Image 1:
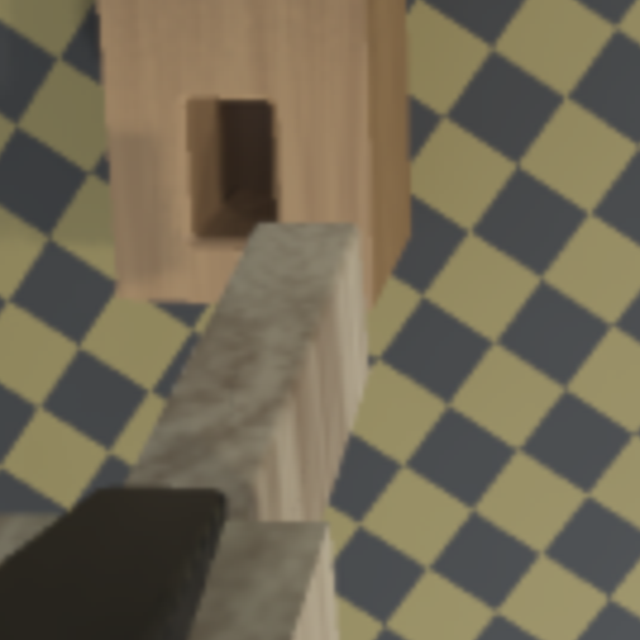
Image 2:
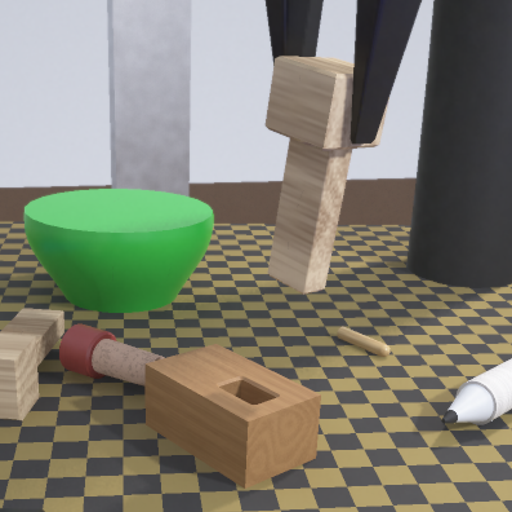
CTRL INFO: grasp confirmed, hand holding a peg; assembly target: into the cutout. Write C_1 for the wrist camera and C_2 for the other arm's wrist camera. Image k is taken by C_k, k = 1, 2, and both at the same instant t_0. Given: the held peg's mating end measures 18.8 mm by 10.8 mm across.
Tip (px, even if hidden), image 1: [315, 296]
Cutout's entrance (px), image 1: [229, 172]
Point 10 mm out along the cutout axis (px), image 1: [204, 201]
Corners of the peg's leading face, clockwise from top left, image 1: [266, 225], [353, 226], [362, 366], [279, 364]
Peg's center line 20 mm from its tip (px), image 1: [269, 410]
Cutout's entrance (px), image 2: [247, 390]
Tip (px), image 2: [295, 283]
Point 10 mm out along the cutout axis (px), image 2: [248, 363]
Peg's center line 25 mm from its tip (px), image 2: [307, 214]
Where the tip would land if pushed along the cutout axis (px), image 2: [289, 376]
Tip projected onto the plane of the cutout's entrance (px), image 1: [385, 178]

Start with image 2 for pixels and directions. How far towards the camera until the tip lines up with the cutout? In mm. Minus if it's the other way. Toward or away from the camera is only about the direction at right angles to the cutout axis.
14.0

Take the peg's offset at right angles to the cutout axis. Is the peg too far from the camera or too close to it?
Too far from the camera, by 14.0 mm.

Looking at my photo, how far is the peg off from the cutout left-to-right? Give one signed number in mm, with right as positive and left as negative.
+14.7 mm

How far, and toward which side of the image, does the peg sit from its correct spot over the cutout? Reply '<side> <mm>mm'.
right 14.7mm

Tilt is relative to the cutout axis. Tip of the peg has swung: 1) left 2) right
1

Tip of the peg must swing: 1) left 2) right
2

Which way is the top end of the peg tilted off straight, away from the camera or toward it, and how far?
Toward the camera, 4 degrees

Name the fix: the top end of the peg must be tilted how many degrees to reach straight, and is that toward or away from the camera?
4 degrees away from the camera
